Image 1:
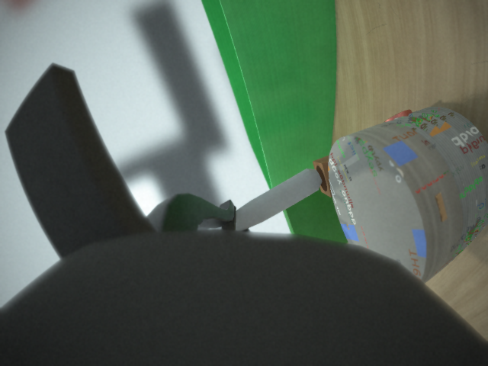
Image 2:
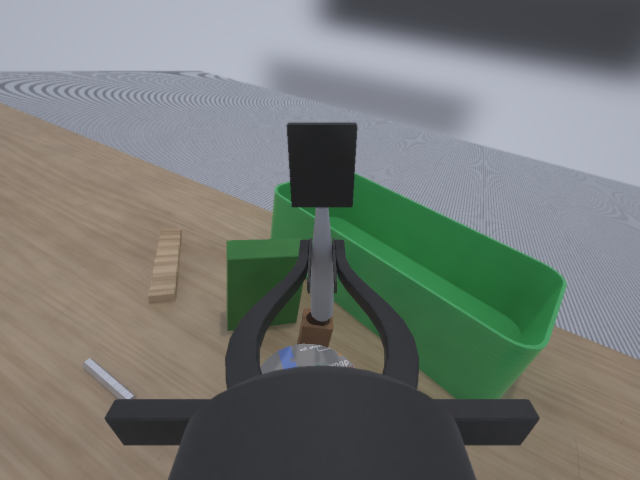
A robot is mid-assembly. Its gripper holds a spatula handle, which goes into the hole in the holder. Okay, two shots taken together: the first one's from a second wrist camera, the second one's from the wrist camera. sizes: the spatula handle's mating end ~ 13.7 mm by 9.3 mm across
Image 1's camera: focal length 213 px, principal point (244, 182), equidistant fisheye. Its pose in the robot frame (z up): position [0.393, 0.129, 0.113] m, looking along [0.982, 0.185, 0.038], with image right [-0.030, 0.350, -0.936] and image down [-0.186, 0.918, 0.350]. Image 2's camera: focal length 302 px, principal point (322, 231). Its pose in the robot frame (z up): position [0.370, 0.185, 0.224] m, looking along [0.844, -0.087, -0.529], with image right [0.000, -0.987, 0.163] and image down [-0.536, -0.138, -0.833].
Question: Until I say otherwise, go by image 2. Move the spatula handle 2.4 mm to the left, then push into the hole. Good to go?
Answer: Not yet. Swing the spatula handle's tail end 9 degrees to the right, pivoting on its leading end. Then make that move, and push it straight in.

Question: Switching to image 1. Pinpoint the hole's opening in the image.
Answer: (321, 178)

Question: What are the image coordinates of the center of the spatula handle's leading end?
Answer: (318, 175)

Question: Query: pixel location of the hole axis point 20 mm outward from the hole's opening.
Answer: (289, 191)

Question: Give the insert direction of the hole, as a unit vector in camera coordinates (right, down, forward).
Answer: [0.94, -0.35, -0.04]

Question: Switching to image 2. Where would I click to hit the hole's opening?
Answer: (318, 318)

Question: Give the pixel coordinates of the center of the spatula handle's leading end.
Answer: (322, 317)

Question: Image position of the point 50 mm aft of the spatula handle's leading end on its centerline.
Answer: (322, 254)

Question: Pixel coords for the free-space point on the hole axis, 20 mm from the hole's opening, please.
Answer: (323, 296)

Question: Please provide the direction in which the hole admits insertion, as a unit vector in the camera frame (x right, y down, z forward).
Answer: [-0.16, 0.83, 0.53]

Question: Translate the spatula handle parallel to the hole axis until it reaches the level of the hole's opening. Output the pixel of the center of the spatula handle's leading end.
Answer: (321, 319)

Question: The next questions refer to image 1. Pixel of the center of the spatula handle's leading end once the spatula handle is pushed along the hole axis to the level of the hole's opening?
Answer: (320, 174)

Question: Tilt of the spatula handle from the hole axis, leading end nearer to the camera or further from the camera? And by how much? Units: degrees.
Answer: Nearer, 3 degrees

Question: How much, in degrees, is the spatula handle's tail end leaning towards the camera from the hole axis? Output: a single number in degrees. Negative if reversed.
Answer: -3
